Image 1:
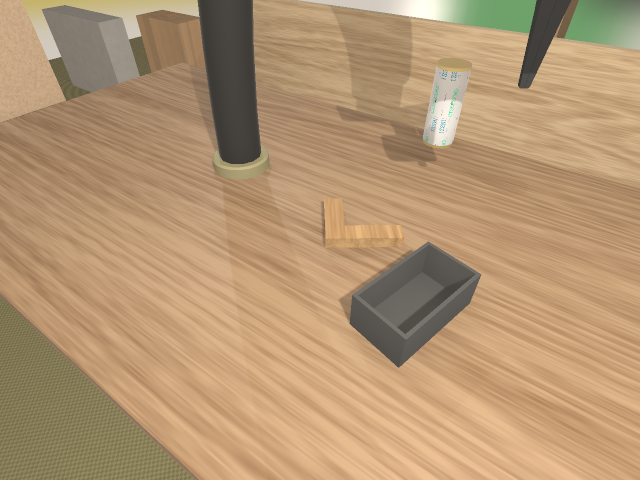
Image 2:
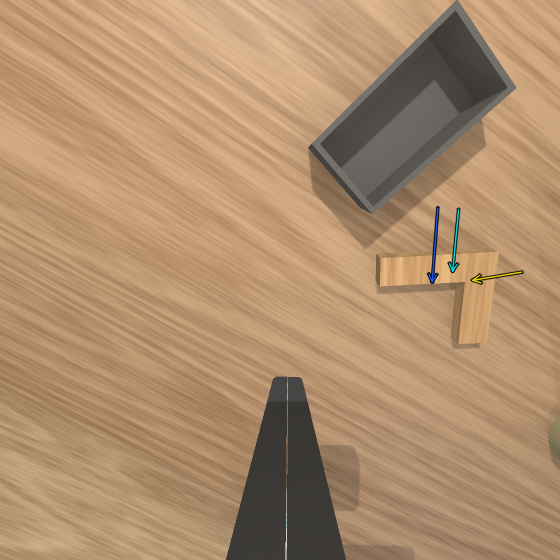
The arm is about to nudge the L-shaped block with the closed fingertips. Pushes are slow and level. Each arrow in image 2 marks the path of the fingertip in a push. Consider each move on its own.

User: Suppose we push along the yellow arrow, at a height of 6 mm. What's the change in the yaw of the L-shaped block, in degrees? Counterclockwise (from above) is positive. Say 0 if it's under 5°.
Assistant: 0

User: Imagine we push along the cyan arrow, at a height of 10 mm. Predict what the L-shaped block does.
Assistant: It slides along with almost no turn.
